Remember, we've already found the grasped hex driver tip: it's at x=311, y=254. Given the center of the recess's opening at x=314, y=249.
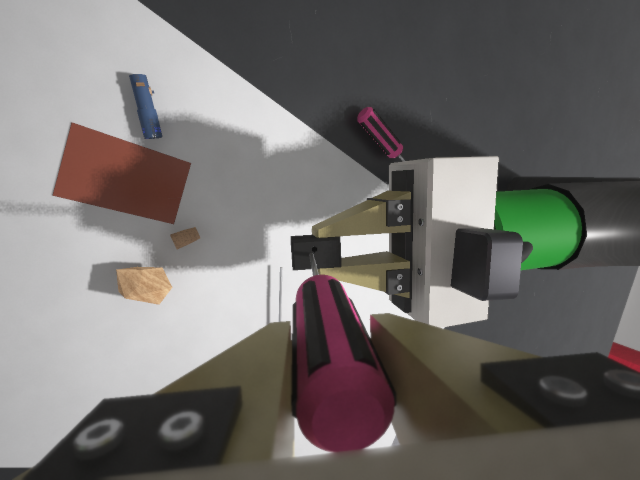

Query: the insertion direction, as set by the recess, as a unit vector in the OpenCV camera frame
[-0.08, -0.19, 0.98]
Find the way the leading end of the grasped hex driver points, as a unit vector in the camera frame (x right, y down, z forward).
[-0.08, -0.19, 0.98]
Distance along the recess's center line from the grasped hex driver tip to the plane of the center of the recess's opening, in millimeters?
Unclear from nearly end-on: roughly 0 to 7 mm. A look from the side would help.
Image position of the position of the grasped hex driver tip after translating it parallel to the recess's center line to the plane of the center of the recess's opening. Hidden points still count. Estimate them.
x=311, y=254
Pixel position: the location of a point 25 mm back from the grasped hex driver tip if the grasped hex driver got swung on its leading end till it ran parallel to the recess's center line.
x=313, y=265
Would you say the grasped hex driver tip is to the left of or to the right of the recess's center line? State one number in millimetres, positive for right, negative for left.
-2.0
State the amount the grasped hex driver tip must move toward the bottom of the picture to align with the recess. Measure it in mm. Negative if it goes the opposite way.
-3.3
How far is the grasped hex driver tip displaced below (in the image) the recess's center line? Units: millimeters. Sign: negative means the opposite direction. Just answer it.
+3.3
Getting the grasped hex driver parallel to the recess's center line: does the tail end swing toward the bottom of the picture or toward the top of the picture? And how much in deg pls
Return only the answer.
0 deg
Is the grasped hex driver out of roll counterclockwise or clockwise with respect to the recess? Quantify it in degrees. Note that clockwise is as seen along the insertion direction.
Can't tell exactly from this view: probably between 15 deg counterclockwise and 66 deg counterclockwise. I'd look again from closer, or from another side.
